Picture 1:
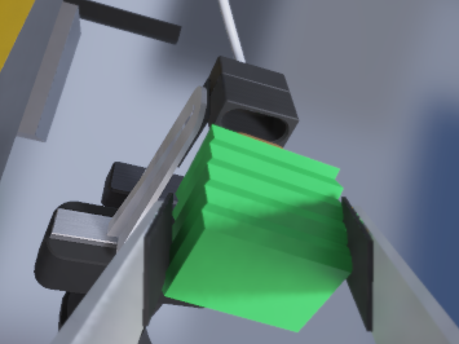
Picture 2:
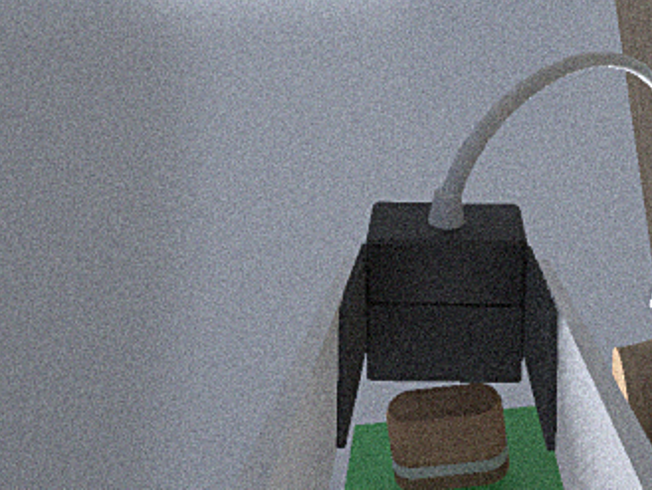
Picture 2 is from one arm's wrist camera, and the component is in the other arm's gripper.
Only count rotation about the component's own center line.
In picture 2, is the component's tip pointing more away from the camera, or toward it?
toward
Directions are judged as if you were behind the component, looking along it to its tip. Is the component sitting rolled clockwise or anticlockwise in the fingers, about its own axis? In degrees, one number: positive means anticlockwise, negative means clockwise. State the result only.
-23.5
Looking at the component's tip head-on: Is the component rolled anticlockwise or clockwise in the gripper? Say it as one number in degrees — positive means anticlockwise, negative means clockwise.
23.5
